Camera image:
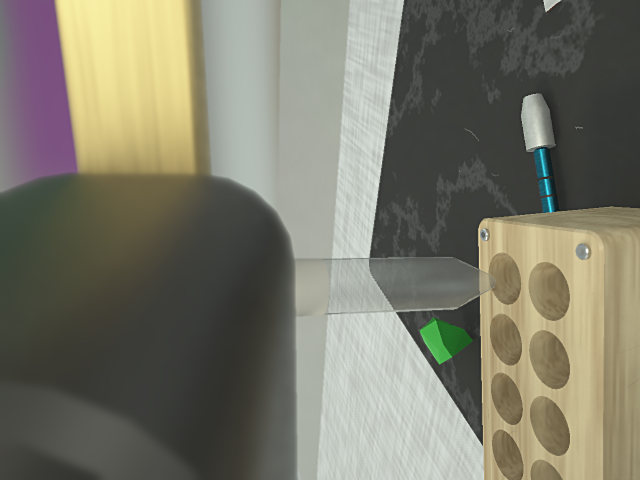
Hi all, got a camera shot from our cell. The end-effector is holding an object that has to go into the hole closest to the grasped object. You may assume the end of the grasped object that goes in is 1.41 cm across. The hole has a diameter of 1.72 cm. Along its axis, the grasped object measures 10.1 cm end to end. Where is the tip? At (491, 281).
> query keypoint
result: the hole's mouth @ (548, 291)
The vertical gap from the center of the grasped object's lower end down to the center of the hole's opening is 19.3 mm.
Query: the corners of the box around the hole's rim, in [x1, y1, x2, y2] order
[528, 261, 569, 320]
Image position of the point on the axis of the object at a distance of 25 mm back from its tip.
(410, 284)
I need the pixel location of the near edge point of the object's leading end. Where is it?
(495, 281)
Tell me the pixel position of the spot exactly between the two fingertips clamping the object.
(245, 280)
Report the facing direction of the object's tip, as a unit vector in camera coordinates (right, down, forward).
[0.95, 0.00, 0.30]
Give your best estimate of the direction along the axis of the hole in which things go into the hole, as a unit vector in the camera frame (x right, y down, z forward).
[0.96, -0.09, 0.28]
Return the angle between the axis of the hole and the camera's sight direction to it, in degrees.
51
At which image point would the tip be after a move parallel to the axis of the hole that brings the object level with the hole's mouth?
(549, 274)
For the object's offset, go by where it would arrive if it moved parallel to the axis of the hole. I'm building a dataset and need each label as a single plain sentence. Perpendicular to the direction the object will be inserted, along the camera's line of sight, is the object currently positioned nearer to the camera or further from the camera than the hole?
It is positioned nearer to the camera.
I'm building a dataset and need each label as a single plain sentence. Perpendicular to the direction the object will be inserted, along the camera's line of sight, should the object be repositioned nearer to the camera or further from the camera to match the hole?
It should be repositioned further from the camera.
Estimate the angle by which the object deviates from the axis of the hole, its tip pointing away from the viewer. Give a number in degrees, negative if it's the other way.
2
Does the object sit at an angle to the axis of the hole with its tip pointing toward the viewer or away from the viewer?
away
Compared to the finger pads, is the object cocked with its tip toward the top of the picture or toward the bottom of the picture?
down
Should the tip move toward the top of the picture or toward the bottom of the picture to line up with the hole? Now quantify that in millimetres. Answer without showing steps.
4.8 mm down
